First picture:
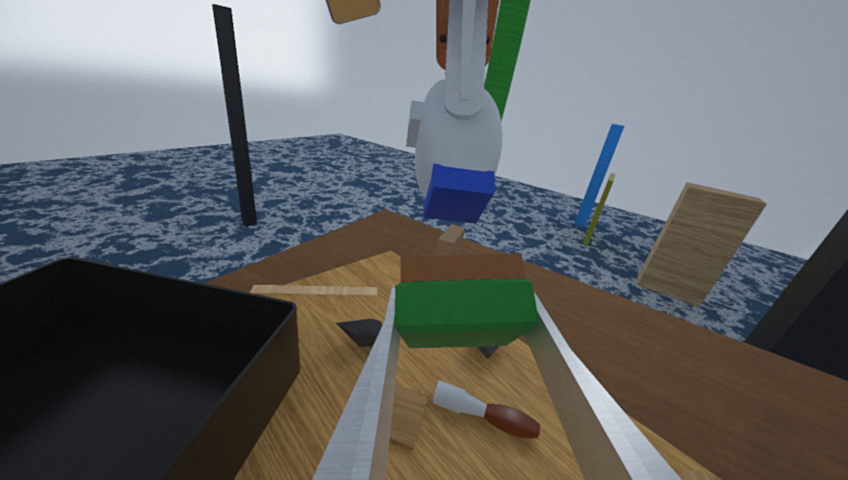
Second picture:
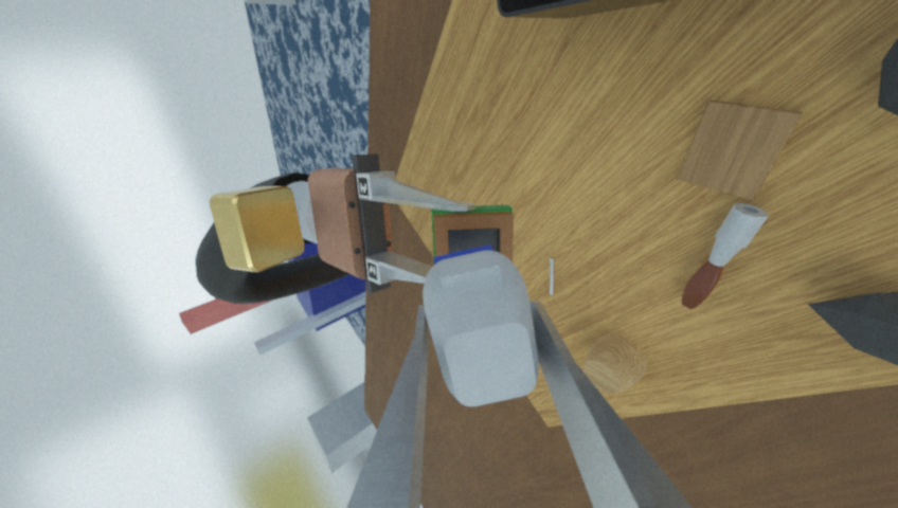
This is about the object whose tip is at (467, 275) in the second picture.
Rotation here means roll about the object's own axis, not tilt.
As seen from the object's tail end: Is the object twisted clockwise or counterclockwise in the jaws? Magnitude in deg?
10° counterclockwise
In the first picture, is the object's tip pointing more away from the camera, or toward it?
Toward
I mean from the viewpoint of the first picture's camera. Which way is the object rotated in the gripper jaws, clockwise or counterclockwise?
Clockwise
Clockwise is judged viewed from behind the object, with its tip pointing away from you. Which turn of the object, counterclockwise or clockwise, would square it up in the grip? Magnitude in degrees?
10° clockwise
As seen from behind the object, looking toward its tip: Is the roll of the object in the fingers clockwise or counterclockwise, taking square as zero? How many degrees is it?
10° counterclockwise
